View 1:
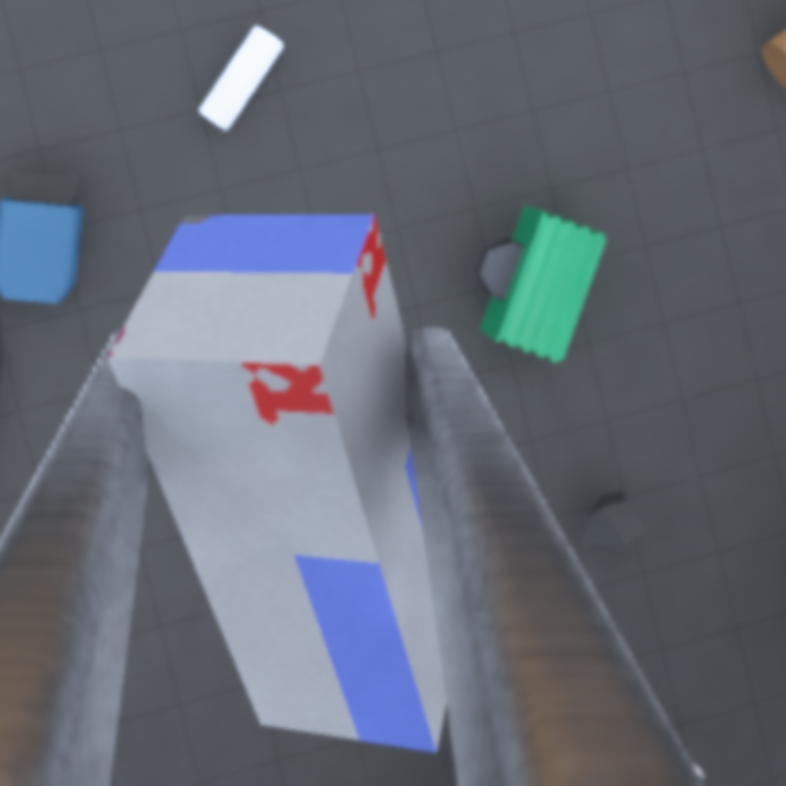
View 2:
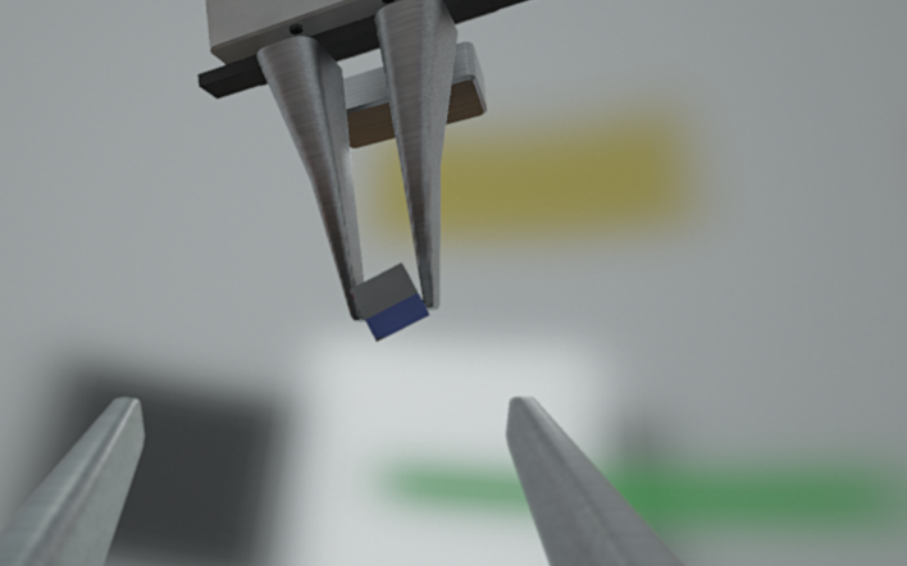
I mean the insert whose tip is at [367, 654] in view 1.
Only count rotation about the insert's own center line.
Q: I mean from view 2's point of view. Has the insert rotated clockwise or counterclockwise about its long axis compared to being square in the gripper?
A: Counterclockwise

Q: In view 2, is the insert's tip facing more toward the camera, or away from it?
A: Toward
